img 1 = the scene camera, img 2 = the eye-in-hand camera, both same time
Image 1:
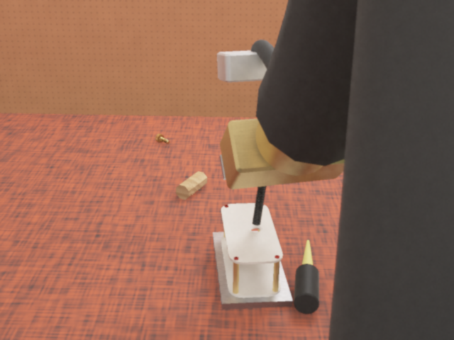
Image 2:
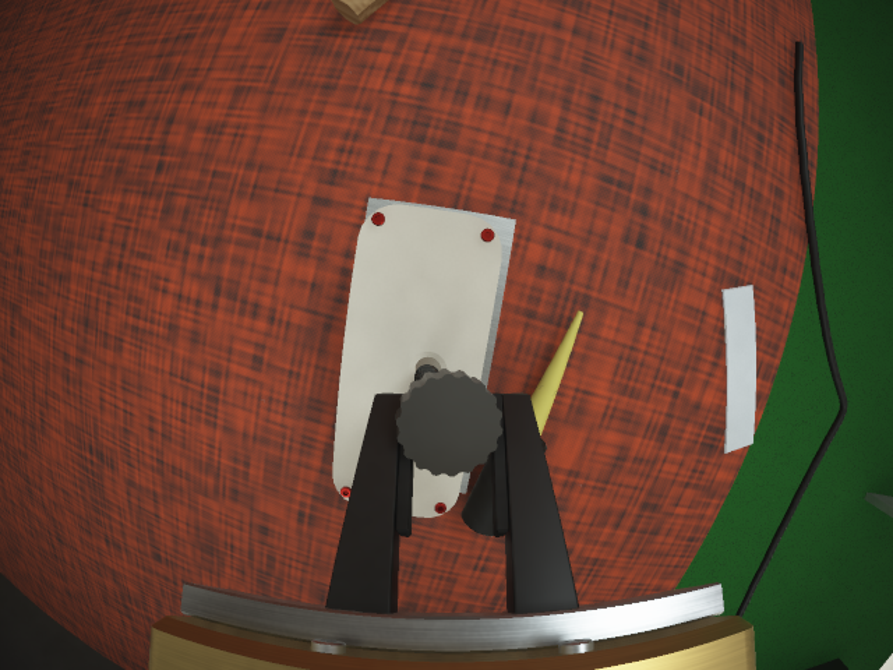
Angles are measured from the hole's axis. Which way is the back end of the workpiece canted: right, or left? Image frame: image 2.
It's canted right.
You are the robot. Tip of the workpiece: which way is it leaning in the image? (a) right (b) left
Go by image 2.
b
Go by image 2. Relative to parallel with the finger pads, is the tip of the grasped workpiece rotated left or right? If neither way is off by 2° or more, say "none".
left
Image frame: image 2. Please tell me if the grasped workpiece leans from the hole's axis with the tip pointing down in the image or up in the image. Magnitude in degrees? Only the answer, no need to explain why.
down, 3.7°
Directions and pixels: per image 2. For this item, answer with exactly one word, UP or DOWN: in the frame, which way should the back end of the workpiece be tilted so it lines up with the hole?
DOWN
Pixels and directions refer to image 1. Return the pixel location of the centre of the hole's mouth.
(255, 228)
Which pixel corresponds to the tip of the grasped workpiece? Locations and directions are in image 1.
(256, 224)
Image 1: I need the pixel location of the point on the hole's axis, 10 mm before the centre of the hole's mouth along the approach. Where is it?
(256, 218)
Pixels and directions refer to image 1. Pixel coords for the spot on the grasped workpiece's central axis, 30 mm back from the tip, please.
(261, 192)
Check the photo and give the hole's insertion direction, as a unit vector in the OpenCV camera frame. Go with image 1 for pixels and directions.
[-0.01, 0.91, 0.41]
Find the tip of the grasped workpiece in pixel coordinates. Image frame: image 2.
(426, 376)
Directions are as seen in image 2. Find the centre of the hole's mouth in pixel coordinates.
(427, 370)
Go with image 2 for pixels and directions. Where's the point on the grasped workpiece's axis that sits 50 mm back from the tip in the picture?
(448, 423)
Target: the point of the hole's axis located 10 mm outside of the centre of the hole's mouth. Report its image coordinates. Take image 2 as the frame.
(425, 378)
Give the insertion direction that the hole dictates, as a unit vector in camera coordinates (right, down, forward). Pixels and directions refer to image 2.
[0.00, -0.18, 0.98]
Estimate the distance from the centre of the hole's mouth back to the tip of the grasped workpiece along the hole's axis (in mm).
5.3 mm
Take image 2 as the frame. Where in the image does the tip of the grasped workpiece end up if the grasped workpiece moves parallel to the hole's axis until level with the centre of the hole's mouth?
(428, 372)
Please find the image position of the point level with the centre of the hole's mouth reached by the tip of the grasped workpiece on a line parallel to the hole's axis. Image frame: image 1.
(256, 229)
